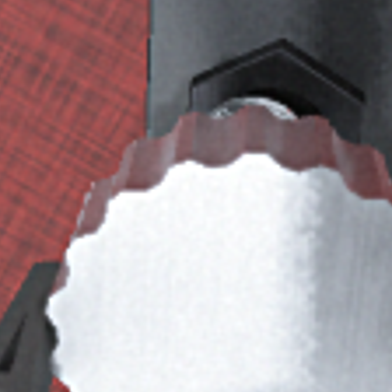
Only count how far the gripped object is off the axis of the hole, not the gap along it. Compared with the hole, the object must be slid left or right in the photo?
Right
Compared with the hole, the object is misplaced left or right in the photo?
Left
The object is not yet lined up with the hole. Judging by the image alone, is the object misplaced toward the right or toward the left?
Toward the left
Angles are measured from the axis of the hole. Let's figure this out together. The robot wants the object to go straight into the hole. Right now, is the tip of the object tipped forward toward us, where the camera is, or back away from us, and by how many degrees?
Back away from us, 3 degrees.
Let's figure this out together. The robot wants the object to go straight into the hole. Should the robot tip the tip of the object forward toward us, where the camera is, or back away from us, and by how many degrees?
Forward toward us, 3 degrees.
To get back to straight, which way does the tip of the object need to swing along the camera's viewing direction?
Toward the camera
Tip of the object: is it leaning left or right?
Left.
